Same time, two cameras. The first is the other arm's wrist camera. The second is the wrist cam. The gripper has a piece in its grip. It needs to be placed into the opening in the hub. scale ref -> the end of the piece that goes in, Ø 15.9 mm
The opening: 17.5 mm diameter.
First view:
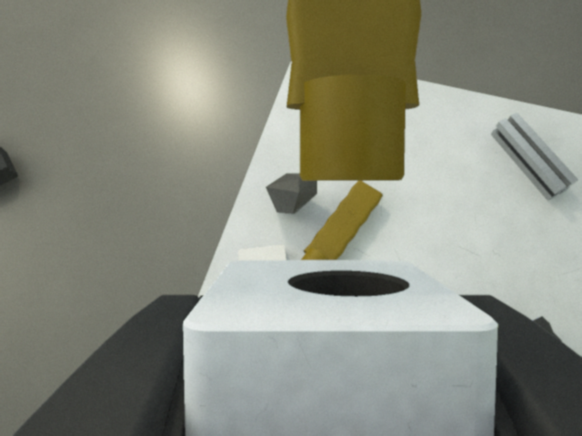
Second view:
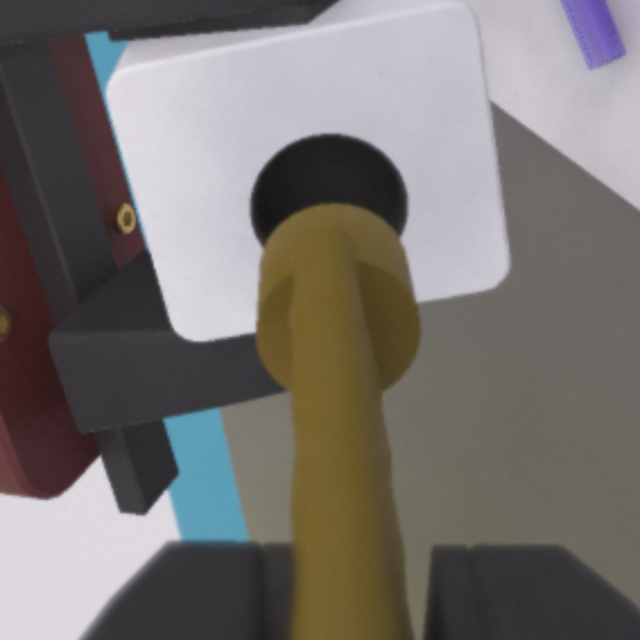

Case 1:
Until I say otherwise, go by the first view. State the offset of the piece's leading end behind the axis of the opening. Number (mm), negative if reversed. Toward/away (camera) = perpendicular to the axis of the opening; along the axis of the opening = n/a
0.0
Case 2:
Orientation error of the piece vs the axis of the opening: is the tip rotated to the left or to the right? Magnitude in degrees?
0°
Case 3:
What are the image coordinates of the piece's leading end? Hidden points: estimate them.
[351, 180]
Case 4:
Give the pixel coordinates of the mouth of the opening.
[347, 281]
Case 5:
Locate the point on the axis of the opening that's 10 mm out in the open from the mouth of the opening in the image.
[348, 218]
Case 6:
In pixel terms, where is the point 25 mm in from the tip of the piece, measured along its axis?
[352, 13]
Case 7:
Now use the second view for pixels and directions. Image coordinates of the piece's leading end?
[333, 270]
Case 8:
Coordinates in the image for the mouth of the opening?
[329, 209]
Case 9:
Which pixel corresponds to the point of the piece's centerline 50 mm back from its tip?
[357, 587]
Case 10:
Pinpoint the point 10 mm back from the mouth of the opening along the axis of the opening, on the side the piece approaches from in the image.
[331, 244]
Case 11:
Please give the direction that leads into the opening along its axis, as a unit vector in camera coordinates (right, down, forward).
[0.00, -0.47, 0.88]
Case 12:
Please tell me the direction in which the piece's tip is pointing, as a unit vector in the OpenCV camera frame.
[0.00, -0.47, 0.88]
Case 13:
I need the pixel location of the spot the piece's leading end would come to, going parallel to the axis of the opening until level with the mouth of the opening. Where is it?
[329, 212]
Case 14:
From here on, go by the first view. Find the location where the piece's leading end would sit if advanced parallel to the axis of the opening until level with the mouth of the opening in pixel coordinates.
[350, 281]
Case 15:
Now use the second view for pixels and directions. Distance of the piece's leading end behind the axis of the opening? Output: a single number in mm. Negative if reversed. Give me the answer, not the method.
0.4
